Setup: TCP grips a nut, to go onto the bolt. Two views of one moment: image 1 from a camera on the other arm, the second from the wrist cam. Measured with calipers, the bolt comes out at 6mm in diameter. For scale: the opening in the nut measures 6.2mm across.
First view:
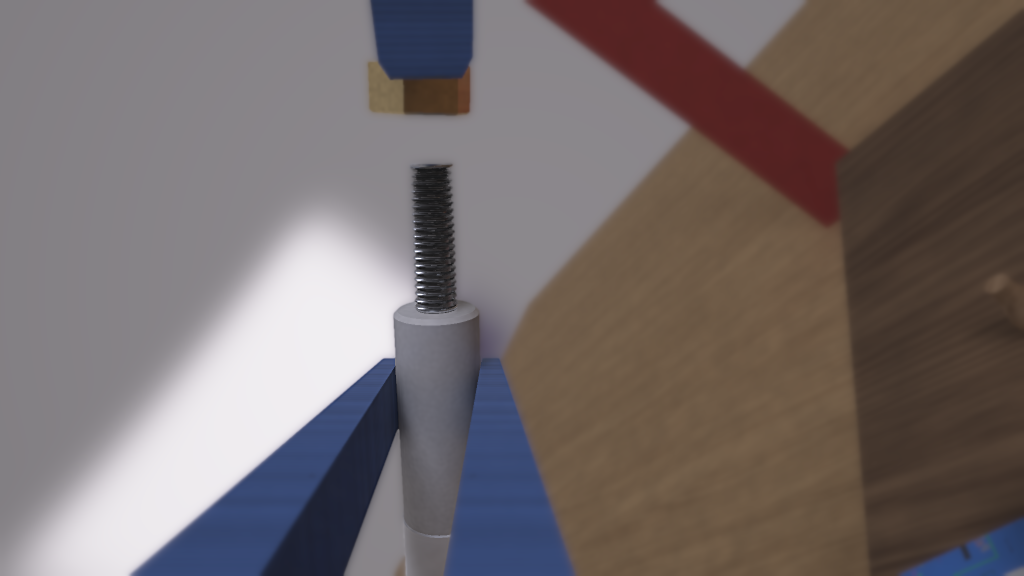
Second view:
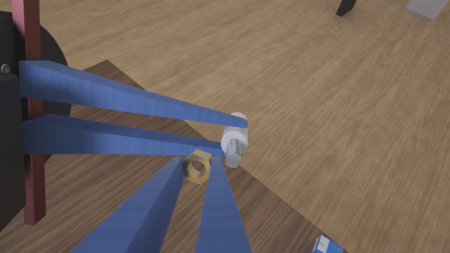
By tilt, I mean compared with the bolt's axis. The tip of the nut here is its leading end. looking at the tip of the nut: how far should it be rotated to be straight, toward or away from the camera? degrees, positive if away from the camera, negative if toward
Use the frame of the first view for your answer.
-4°

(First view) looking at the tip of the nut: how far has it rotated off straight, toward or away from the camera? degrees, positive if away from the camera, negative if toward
+4°

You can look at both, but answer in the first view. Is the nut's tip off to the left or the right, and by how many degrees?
The left, 2°

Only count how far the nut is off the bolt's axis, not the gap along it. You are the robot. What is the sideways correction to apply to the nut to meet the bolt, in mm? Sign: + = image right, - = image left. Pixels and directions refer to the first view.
+1.0 mm

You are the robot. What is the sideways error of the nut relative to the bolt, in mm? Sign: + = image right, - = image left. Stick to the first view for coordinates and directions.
-1.0 mm

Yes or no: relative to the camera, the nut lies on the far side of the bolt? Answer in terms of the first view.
No

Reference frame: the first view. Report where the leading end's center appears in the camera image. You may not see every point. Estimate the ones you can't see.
(421, 114)

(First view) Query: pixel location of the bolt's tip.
(431, 163)

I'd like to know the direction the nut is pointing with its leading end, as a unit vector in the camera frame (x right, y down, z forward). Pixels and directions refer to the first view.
[-0.03, 0.95, 0.30]

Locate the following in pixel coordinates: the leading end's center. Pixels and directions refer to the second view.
(200, 163)

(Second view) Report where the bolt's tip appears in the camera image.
(232, 160)

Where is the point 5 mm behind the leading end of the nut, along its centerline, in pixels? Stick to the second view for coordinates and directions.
(196, 169)

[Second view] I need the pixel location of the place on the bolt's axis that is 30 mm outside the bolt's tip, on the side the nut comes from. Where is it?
(227, 204)

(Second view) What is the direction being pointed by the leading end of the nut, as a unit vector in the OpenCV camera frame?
[0.14, -0.27, 0.95]

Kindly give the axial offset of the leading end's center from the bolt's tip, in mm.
5.7 mm

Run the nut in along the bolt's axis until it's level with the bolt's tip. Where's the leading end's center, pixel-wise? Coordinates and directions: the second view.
(202, 157)

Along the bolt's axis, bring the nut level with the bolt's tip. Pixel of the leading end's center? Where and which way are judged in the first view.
(423, 167)
